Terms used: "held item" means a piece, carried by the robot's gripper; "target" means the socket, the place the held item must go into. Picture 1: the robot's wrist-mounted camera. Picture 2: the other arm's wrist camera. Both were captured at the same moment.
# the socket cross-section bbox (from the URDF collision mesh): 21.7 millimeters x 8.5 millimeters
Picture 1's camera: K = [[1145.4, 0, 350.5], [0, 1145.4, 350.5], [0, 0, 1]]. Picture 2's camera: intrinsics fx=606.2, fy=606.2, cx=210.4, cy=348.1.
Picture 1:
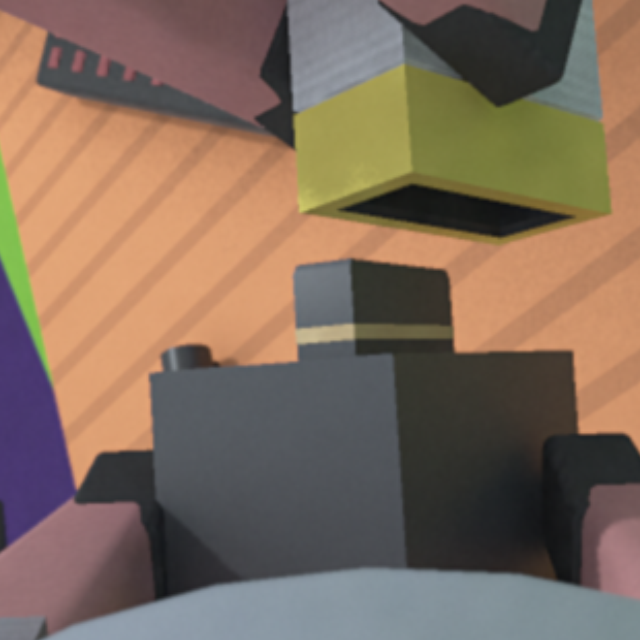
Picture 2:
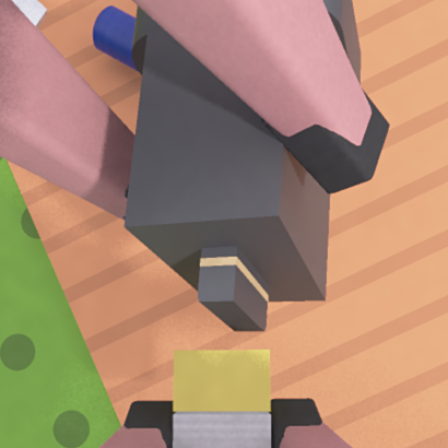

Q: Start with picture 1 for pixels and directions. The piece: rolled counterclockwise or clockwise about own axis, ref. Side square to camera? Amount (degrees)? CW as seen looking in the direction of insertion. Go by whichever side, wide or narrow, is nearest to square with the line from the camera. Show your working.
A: Across its tip, its midline runs from [350, 270] to [401, 264]
Square to the camera, that would run from [345, 269] to [405, 265]
So it's rolled about 29° counterclockwise
=> counterclockwise, 29°
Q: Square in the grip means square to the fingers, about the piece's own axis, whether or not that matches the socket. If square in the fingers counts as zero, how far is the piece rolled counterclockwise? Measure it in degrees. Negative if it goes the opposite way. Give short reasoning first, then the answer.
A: Across its tip, its midline runs from [350, 270] to [401, 264]
Square in the fingers, that would run from [345, 269] to [405, 265]
So it's rolled about 31° counterclockwise
=> 31
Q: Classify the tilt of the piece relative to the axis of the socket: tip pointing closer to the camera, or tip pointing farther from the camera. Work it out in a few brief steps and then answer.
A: If it were straight, the piece would be seen about 78° from end-on
It's seen about 84° from end-on
Its tail end leans 84 - 78 = 6° farther from the camera, so its tip points closer to the camera
=> closer
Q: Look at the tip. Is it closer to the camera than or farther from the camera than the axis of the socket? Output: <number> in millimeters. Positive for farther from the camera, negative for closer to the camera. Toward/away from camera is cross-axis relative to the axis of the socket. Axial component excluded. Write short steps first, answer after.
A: Picture 1: tip at [375, 267], socket at [461, 213]
Picture 2: tip at [234, 317], socket at [224, 361]
Let g be the gap along the axis, d the offset away from picture 1's camera, and s the offset to the right in picture 1
s ≈ -8.4 mm
In picture 1 it looks 4.2 mm out along the axis: 0.97 g + 0.25 d + 0.01 s = 4.2
In picture 2 it looks 1.6 mm across the axis (right is positive): 0.72 d - 0.7 s = 1.6
Solving: g = 5.9 mm, d = -5.9 mm
=> -5.9
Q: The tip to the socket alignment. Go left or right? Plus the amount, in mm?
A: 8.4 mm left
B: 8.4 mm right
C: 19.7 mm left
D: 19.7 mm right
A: B
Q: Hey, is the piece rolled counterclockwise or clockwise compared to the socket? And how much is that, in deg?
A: clockwise, 17°
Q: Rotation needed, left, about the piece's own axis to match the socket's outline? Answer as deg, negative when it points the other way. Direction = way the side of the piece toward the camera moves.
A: 17
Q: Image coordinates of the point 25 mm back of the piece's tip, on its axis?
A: [393, 539]
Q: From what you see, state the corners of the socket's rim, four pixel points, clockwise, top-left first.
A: [348, 209], [412, 187], [565, 217], [501, 235]
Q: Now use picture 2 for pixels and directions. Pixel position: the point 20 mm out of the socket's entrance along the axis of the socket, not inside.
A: [223, 253]
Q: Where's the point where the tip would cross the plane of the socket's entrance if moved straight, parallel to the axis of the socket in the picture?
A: [234, 353]
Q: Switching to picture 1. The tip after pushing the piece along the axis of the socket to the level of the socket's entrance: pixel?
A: [371, 204]
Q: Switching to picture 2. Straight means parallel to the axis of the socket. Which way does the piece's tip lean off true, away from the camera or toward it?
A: Toward
